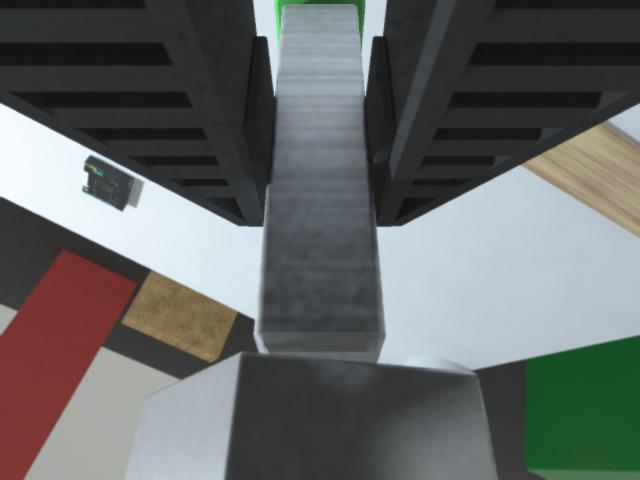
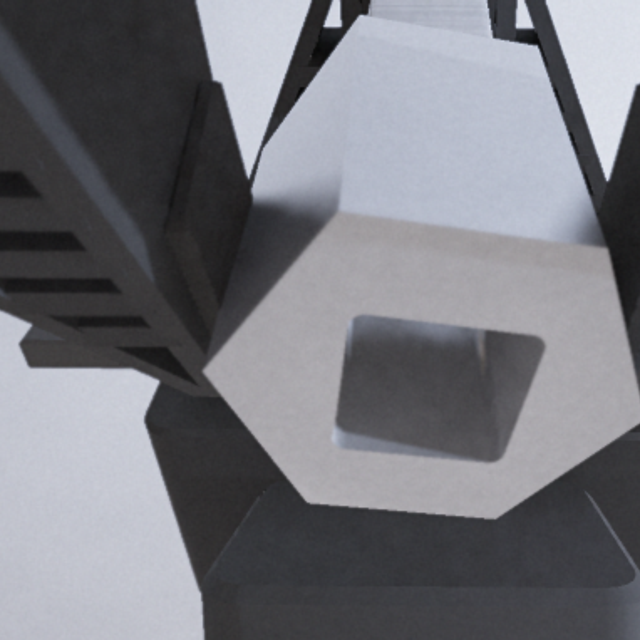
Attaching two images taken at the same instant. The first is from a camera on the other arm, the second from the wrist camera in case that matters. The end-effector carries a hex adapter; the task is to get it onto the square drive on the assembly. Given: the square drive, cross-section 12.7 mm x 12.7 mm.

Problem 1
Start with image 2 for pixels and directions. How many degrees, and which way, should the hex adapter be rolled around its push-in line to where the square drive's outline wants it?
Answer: 10° counterclockwise.
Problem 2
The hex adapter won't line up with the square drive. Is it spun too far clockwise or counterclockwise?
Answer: It's spun 10° too far clockwise.
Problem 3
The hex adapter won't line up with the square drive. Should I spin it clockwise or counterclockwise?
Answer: Spin it 10° counterclockwise.
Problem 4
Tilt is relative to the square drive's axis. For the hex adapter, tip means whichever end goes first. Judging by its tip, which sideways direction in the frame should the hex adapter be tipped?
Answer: Right
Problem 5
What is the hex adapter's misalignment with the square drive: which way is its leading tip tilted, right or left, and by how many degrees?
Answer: Left, 2 degrees
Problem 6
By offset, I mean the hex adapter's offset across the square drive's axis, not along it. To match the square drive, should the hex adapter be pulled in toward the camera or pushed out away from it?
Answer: Pulled in
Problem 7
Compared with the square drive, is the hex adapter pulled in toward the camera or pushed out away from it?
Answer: Pushed out
